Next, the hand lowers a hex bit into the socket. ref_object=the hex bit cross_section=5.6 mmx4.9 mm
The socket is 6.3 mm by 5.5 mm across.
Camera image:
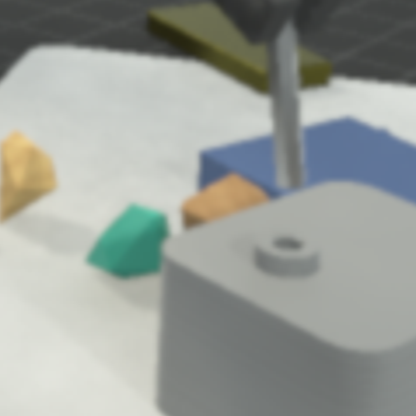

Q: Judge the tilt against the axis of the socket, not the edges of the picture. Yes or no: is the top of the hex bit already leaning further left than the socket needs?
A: yes

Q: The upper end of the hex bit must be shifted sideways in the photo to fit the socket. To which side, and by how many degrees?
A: Right, 8°

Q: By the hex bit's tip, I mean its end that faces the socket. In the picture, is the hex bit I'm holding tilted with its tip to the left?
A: No
